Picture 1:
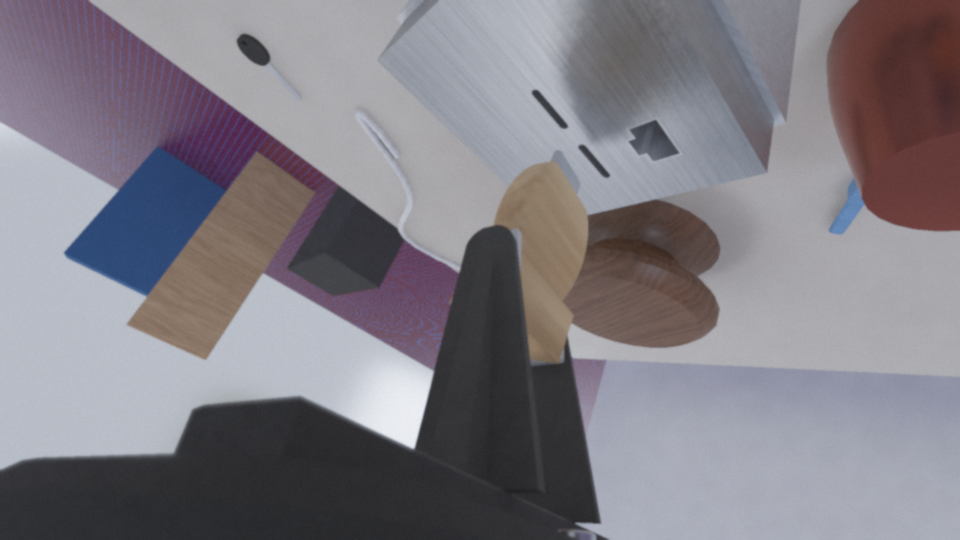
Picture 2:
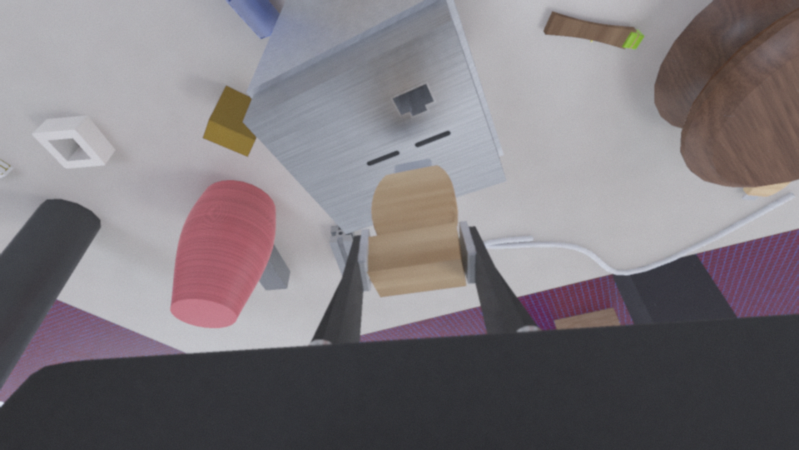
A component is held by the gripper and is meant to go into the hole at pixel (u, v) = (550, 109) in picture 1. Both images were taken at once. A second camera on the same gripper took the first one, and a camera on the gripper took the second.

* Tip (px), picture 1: x=568, y=168
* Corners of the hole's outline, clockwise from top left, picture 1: x=529, y=92, x=537, y=88, x=569, y=126, x=562, y=129
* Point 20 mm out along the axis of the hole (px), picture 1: x=525, y=168
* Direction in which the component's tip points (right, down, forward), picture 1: [0.36, -0.83, 0.43]
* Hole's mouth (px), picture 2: x=382, y=158
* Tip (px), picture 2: x=412, y=163
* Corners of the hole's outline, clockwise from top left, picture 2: x=365, y=162, x=397, y=149, x=400, y=154, x=368, y=166
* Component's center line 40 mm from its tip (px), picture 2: x=416, y=254
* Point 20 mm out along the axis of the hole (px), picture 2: x=382, y=195
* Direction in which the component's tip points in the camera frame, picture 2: [0.00, -0.76, 0.65]
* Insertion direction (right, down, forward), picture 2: [-0.02, -0.76, 0.65]
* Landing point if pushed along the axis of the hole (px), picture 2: x=411, y=146
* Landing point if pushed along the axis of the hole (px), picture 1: x=578, y=141
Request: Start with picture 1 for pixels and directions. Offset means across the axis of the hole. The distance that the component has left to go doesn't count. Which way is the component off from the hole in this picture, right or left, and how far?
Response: Right, 10 mm
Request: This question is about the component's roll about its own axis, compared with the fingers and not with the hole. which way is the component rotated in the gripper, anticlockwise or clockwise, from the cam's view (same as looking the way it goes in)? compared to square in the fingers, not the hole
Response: anticlockwise
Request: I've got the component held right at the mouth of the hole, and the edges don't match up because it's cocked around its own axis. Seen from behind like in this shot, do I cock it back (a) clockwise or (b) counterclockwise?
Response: b
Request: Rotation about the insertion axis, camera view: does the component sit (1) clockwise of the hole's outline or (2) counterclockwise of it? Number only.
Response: 1
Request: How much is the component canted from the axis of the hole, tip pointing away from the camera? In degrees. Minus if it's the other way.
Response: 1
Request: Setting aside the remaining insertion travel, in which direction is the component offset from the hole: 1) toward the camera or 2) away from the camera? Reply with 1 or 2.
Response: 2
